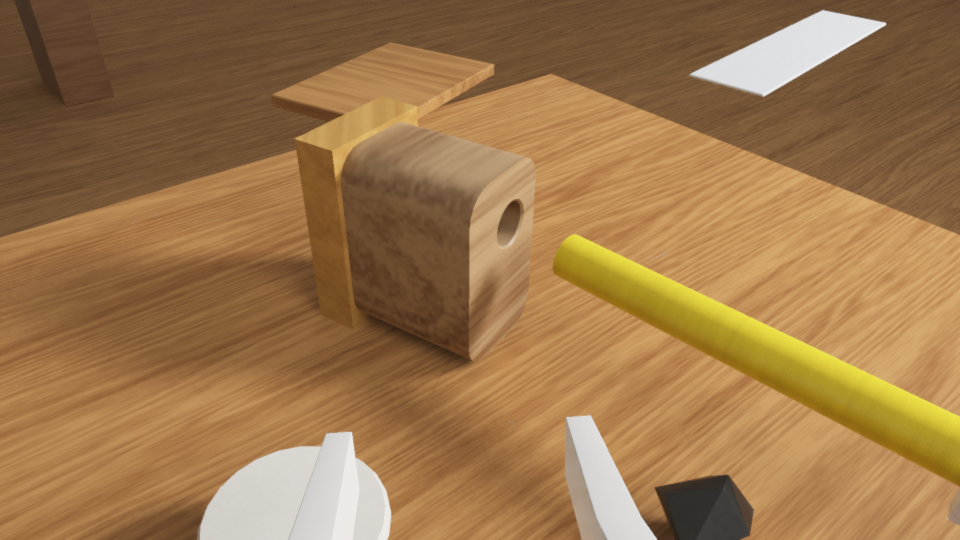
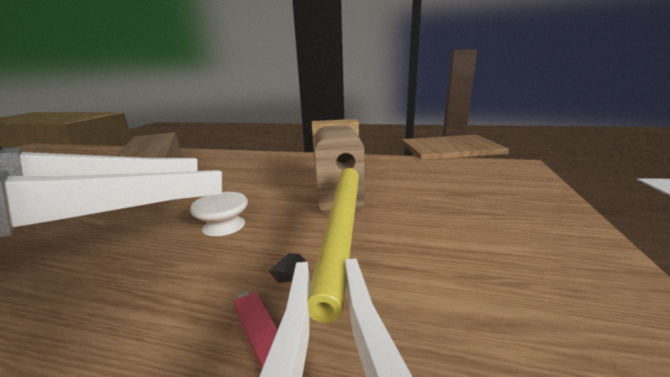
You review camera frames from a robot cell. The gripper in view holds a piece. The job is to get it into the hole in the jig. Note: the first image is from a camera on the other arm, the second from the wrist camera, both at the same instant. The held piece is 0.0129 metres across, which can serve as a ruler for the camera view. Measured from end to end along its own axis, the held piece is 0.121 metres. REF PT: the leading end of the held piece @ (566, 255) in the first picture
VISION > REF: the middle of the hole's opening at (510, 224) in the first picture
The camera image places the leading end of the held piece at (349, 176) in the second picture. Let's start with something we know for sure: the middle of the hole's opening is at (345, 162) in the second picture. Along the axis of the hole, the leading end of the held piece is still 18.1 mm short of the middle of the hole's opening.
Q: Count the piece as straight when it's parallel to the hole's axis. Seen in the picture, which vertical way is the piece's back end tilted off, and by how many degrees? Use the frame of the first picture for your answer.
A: Down, 6.6°
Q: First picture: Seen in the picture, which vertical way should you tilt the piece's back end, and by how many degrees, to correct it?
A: Up, 6.6°
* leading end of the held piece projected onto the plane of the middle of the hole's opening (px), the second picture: (346, 168)
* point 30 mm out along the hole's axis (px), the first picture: (606, 256)
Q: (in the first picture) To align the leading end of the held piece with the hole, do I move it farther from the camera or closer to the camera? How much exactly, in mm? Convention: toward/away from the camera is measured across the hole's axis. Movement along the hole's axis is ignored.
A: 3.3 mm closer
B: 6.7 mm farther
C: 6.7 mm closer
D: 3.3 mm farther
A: A
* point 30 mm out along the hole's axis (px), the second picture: (349, 176)
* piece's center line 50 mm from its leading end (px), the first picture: (731, 337)
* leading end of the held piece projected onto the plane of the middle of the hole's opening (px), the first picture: (511, 236)
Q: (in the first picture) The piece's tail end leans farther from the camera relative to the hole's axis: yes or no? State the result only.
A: no
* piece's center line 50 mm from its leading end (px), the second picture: (342, 211)
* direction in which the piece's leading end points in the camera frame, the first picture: [-0.73, -0.42, 0.54]
